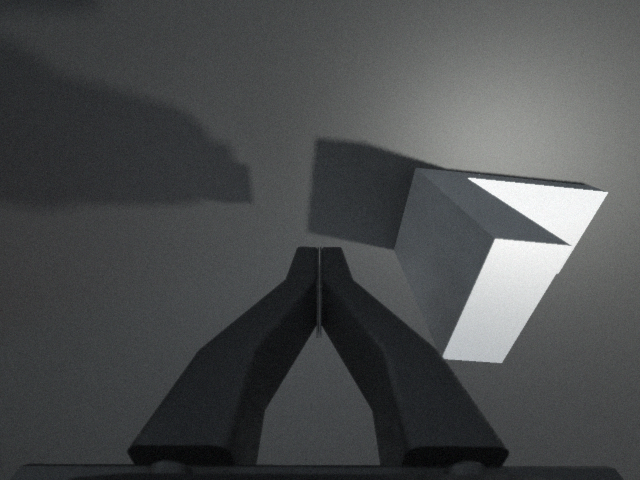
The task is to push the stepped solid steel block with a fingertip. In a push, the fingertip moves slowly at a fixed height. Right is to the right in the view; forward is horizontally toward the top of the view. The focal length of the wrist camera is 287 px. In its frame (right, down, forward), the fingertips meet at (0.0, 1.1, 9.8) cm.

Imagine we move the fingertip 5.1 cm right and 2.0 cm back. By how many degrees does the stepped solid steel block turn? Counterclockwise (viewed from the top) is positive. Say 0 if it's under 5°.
15
